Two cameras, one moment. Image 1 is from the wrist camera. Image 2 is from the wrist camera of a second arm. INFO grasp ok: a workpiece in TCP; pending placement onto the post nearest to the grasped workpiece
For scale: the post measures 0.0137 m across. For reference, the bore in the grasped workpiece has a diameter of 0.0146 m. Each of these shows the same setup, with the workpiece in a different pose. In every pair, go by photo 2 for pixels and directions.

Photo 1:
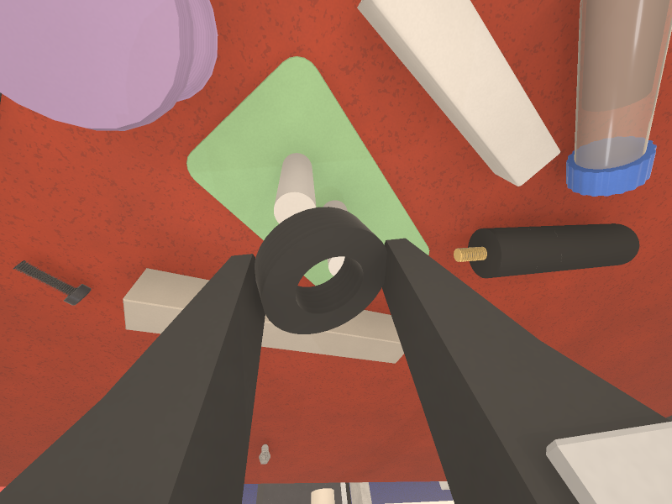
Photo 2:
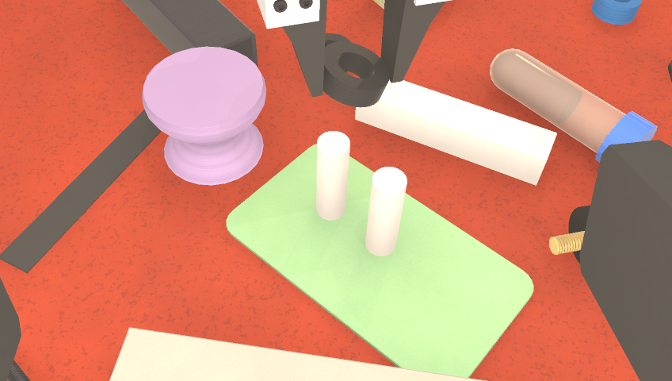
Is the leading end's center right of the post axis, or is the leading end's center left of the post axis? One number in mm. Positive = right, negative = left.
+4.6
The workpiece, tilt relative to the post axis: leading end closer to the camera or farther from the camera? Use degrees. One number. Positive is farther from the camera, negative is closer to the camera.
-5
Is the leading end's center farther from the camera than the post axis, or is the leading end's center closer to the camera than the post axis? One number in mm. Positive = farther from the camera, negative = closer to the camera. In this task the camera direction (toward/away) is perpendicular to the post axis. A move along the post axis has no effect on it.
+3.8
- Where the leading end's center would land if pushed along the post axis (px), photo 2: (345, 136)

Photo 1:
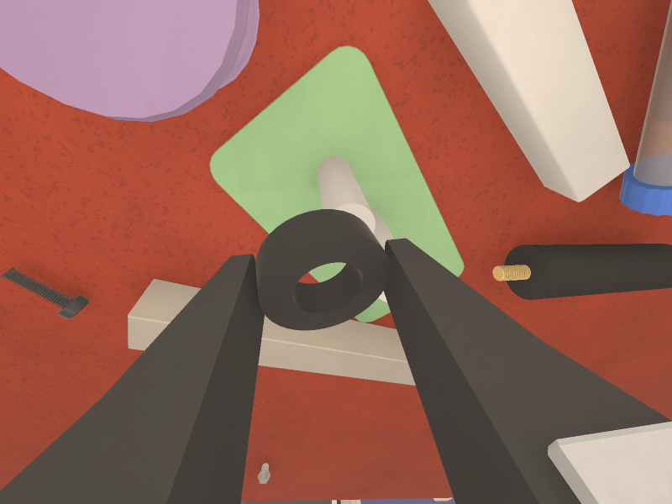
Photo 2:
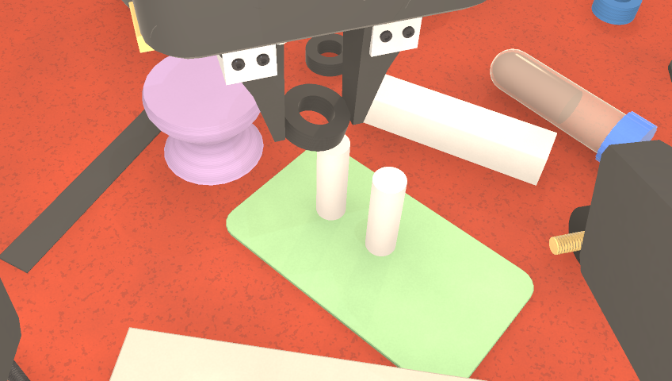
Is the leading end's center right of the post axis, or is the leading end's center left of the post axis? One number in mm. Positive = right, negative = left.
-9.0
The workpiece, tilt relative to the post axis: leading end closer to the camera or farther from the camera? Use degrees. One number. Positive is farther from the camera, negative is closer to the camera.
+3
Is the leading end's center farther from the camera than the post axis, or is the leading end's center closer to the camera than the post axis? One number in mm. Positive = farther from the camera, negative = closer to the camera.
-2.9
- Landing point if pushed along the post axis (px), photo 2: (311, 147)

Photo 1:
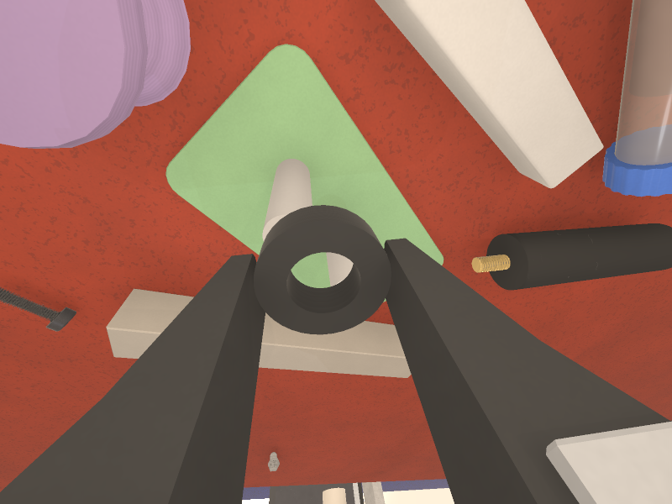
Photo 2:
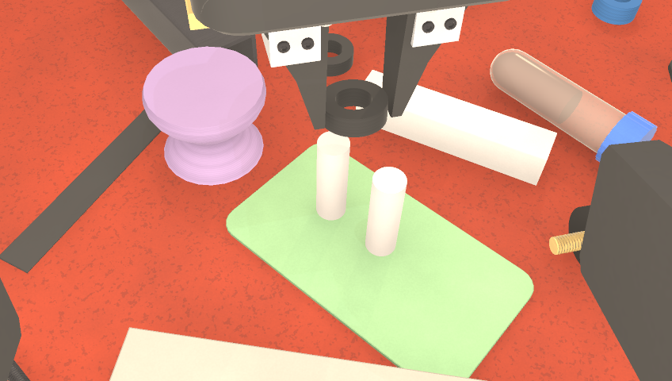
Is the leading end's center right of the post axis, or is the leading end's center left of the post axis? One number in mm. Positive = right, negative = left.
+7.4
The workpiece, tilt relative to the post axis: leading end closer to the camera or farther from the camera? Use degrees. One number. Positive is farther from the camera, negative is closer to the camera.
-8
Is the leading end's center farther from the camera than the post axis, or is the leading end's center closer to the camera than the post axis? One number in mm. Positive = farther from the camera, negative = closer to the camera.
+3.0
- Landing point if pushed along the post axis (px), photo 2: (351, 138)

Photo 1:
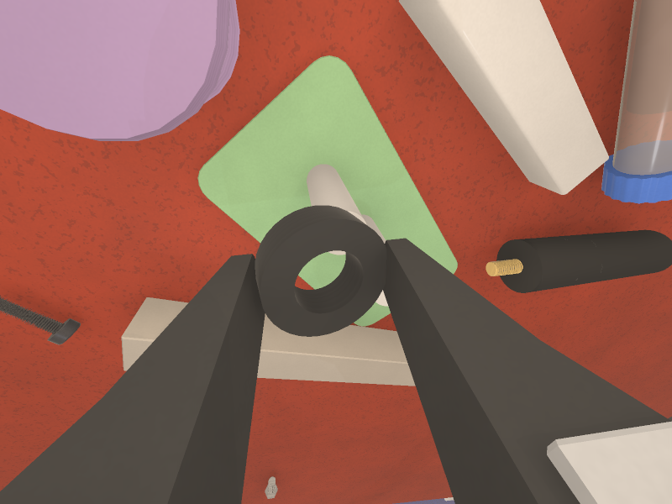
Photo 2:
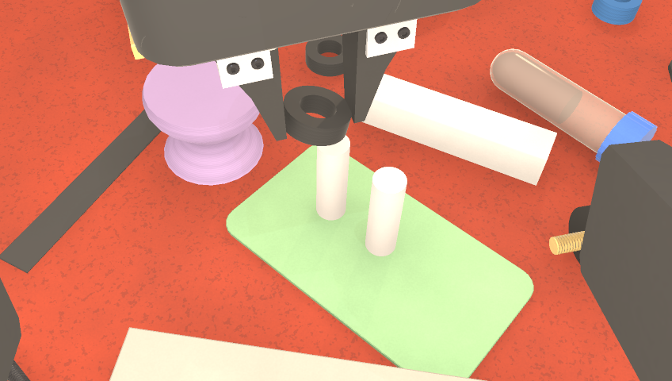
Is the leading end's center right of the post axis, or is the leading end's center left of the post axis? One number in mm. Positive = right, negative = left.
-8.3
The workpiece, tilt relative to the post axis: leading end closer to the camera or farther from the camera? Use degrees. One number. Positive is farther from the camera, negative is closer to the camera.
-8
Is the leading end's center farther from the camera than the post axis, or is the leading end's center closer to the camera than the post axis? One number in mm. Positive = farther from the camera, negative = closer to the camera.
-1.6
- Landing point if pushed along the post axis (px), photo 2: (313, 145)

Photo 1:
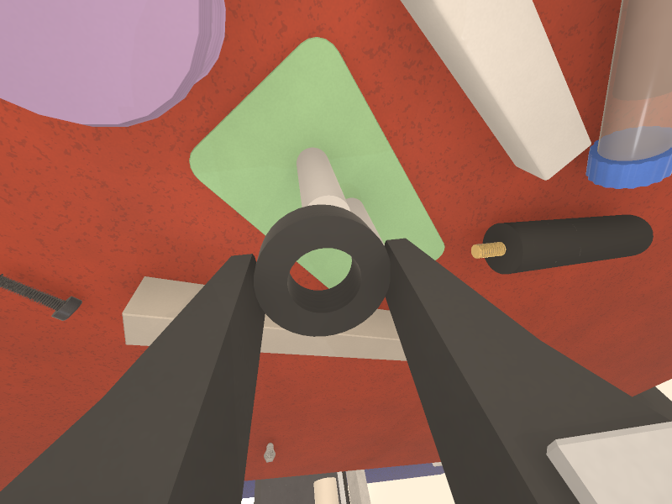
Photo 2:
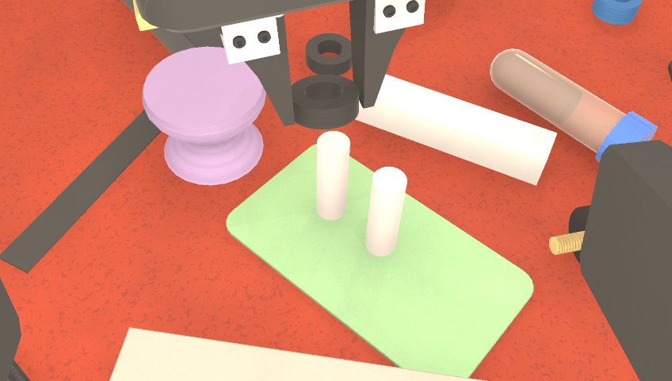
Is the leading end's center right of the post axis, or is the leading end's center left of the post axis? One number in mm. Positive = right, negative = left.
-4.1
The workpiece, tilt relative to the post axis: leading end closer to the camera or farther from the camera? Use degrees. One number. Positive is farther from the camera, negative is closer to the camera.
-14
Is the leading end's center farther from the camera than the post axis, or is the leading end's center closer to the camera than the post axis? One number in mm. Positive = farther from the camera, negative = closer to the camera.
-1.3
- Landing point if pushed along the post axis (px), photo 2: (323, 145)
